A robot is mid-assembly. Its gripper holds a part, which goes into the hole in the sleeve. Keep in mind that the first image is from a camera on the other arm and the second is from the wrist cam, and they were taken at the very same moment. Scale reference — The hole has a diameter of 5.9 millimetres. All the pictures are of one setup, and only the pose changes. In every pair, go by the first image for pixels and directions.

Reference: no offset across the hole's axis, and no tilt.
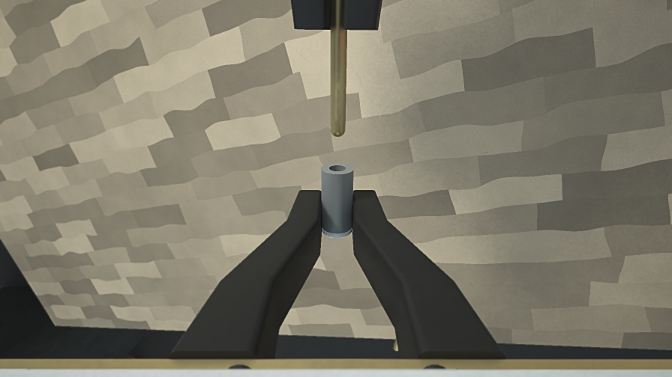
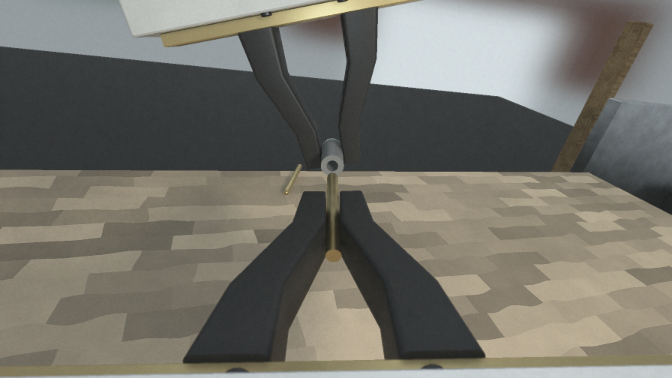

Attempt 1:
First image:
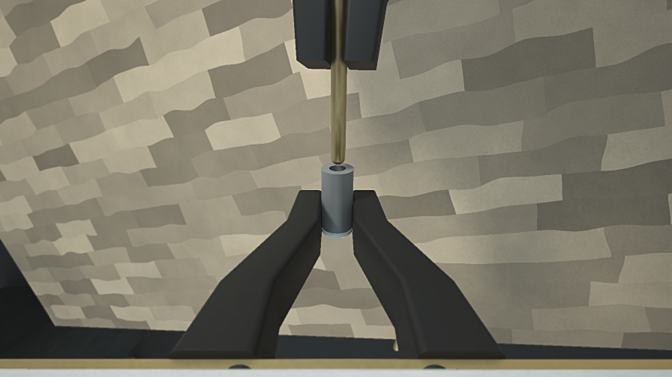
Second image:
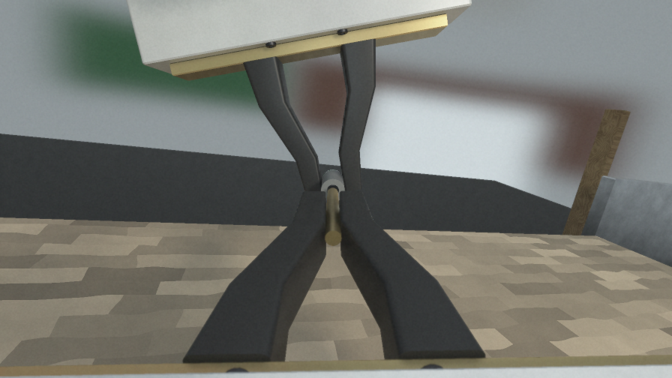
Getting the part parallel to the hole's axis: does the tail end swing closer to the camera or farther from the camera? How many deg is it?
0°
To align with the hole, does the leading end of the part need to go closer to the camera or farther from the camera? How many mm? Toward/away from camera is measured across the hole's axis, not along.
0 mm
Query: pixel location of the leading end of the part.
(337, 164)

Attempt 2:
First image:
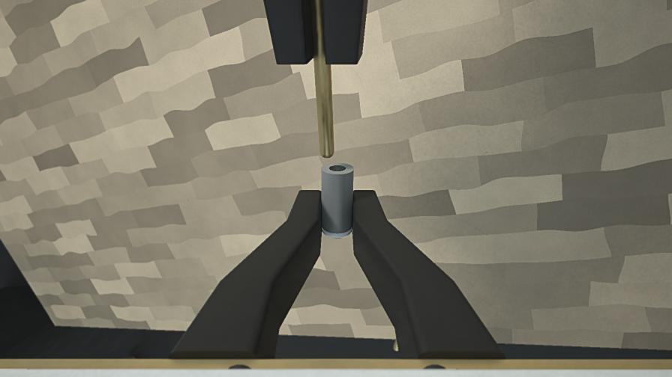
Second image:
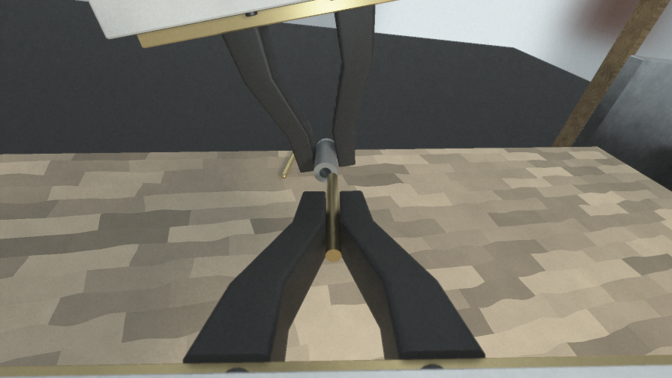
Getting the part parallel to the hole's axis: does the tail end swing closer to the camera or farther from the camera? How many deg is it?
7° farther
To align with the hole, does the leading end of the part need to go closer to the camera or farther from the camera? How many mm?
0 mm
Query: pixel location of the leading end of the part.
(327, 157)

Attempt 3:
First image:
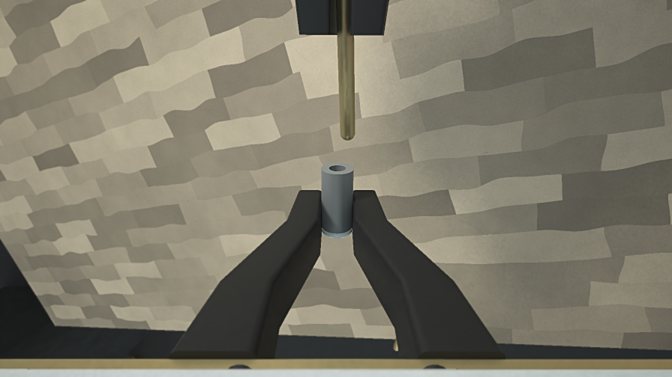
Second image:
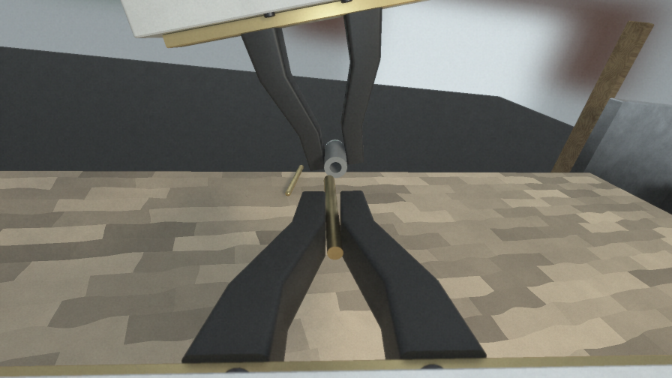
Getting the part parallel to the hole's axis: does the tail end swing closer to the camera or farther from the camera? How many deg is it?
2° farther
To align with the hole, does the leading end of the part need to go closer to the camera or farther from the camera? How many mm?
1 mm closer
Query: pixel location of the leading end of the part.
(347, 140)

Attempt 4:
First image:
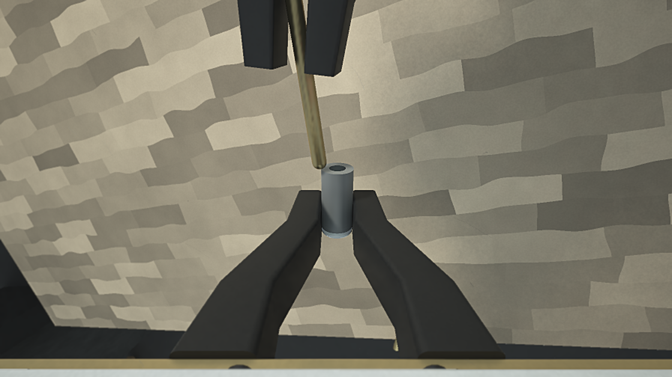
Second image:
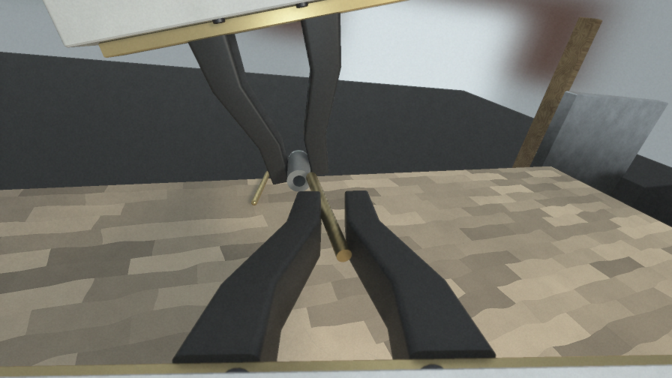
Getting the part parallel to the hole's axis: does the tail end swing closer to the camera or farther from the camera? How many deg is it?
2° closer
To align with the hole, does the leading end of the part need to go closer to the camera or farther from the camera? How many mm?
2 mm farther
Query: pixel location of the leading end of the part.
(320, 168)
